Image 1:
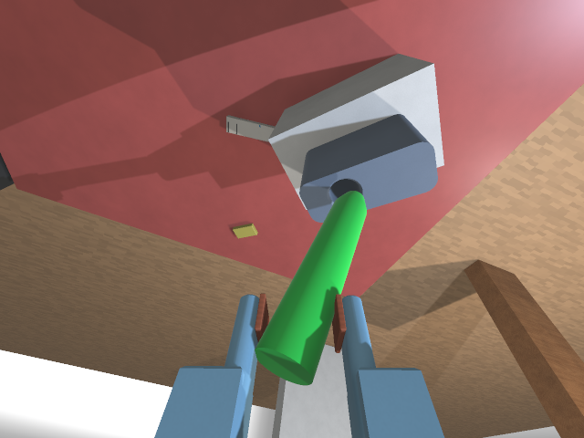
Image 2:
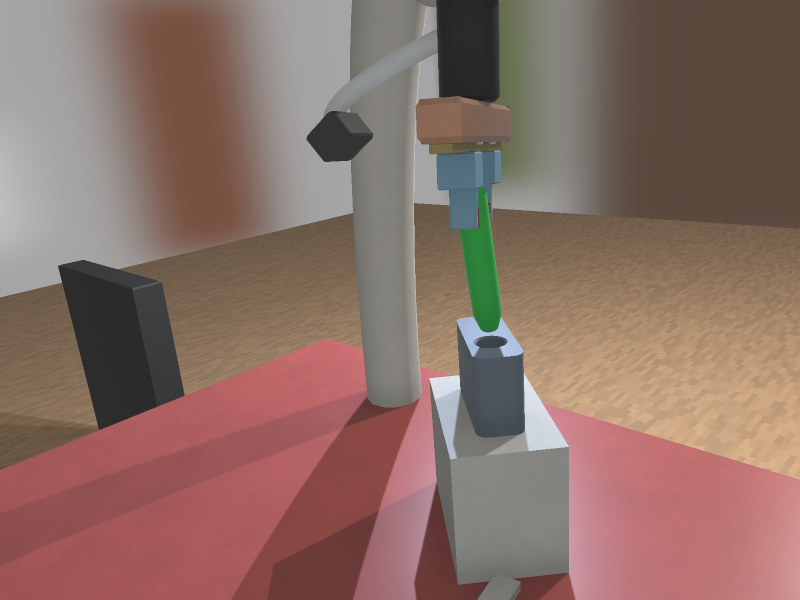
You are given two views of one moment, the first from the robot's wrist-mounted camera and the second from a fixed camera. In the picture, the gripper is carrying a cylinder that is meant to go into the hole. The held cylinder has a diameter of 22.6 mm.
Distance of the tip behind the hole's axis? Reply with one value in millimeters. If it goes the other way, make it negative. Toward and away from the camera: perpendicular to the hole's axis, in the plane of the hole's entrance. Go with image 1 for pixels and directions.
-0.6
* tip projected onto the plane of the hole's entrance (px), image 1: (352, 192)
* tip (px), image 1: (353, 199)
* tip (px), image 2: (489, 326)
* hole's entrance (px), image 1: (344, 193)
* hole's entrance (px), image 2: (490, 341)
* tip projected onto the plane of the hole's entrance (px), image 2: (489, 339)
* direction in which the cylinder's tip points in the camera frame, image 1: [0.38, -0.57, 0.73]
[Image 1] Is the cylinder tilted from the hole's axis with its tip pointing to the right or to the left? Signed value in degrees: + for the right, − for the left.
17
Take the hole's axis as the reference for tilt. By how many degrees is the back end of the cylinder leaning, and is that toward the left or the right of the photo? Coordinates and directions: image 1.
17°, toward the left.
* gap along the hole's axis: 10.5 mm
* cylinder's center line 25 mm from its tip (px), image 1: (345, 219)
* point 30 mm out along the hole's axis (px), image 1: (347, 218)
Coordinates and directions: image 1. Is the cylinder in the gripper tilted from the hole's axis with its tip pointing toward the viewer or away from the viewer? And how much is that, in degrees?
5° away
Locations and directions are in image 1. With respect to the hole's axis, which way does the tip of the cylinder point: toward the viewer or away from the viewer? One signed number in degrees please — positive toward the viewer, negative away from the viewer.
-5
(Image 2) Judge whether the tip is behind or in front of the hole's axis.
behind
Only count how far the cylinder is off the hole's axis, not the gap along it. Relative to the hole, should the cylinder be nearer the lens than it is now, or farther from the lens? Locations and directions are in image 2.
Nearer
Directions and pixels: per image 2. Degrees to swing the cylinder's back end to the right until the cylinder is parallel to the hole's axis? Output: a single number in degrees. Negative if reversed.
5
